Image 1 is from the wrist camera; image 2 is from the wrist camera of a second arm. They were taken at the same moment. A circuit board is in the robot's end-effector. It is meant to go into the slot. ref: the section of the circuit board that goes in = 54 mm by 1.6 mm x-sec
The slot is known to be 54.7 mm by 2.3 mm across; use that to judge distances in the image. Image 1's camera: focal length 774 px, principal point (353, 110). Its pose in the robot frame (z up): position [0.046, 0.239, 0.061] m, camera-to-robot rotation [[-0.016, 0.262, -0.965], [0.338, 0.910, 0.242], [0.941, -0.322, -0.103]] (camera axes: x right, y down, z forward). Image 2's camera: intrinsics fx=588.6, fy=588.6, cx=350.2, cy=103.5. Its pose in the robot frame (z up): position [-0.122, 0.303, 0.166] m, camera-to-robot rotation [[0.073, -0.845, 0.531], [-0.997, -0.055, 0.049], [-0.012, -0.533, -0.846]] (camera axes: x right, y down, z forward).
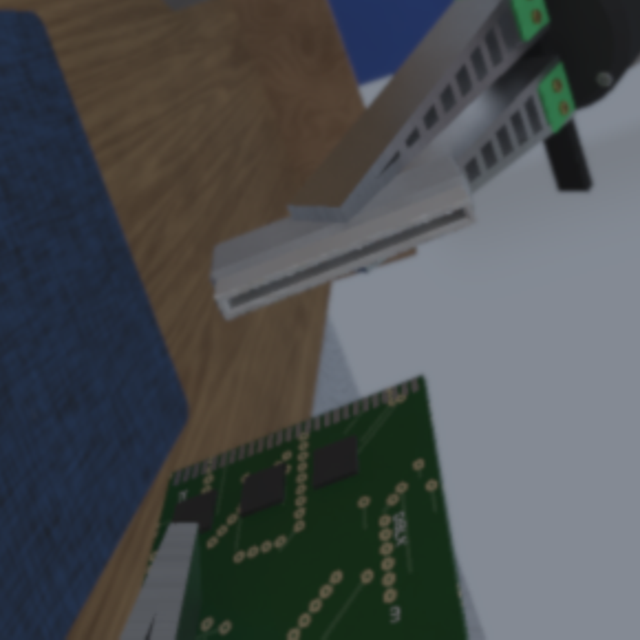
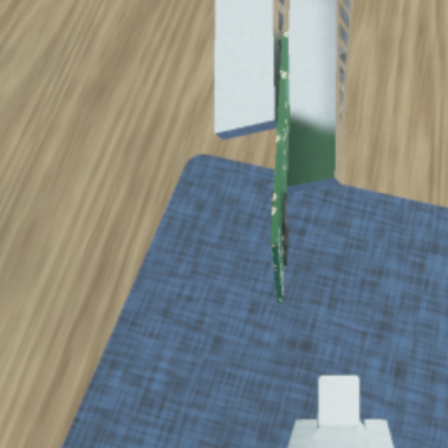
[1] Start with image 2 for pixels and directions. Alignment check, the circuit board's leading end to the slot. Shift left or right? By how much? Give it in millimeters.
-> right, 15.3 mm

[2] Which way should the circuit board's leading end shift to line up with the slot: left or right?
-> right

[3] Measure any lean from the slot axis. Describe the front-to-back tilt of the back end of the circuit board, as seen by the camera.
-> Leaning away from the camera

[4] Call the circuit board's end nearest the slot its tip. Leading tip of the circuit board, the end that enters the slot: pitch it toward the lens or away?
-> Away

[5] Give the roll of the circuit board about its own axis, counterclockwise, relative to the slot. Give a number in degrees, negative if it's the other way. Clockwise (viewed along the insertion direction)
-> 5

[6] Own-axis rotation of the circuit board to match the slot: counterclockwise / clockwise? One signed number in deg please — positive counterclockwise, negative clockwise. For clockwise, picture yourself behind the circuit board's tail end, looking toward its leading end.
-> -5

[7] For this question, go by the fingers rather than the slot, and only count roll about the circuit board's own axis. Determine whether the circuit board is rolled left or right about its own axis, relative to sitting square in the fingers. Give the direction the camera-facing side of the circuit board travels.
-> right

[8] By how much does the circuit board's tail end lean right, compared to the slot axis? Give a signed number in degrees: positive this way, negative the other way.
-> -1

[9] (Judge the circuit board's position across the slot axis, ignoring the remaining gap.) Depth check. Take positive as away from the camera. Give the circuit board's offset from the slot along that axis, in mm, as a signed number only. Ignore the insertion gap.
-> +20.4

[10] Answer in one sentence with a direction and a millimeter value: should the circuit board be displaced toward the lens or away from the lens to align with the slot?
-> It should be displaced 20.4 mm toward the lens.

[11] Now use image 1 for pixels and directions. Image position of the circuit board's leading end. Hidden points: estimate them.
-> (296, 426)

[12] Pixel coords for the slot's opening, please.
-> (346, 260)

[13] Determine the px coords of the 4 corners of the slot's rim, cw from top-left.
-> (226, 302), (463, 209), (467, 218), (230, 310)

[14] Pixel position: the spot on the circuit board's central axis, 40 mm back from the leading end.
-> (282, 628)

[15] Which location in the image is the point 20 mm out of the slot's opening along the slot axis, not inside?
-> (356, 310)

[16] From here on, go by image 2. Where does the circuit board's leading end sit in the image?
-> (277, 278)

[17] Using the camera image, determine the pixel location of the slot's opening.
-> (341, 380)

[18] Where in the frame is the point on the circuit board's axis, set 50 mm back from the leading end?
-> (285, 110)

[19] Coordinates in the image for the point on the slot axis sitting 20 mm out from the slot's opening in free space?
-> (342, 280)

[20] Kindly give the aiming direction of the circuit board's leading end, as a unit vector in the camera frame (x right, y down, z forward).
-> [0.02, 0.85, -0.53]

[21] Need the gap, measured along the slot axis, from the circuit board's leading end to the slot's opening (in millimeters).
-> 23.7 mm

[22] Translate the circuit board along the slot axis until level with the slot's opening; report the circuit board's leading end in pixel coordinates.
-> (271, 381)

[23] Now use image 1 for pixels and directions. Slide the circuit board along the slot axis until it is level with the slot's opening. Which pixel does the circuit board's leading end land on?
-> (292, 353)

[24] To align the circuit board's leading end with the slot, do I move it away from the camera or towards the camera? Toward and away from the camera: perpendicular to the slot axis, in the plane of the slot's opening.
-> towards

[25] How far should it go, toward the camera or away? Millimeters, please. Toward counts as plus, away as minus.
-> +21.2 mm
